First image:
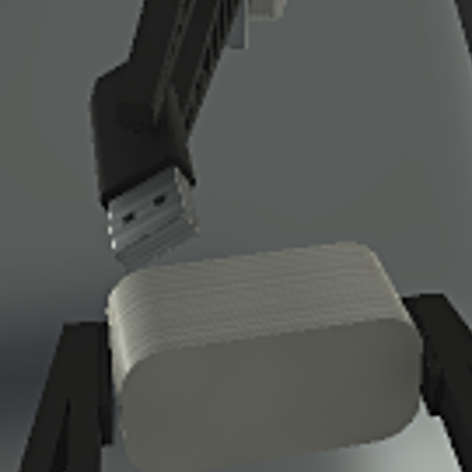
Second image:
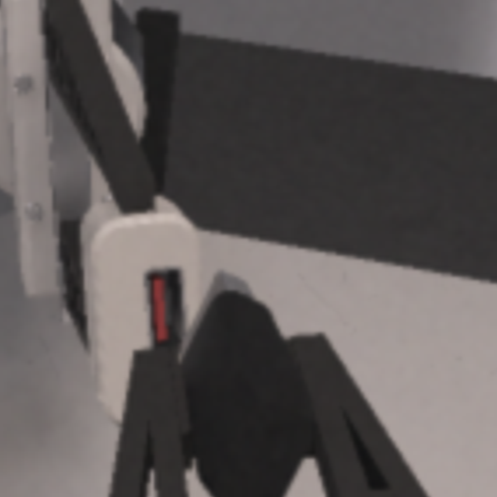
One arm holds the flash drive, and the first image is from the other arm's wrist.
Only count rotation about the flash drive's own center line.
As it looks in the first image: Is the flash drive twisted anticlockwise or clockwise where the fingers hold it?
Anticlockwise

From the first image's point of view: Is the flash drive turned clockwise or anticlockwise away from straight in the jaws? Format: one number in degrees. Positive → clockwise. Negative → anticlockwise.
-30

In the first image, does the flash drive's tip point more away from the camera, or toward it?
Toward

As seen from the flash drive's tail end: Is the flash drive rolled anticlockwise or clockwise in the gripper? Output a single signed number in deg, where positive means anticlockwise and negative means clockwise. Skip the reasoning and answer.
-30
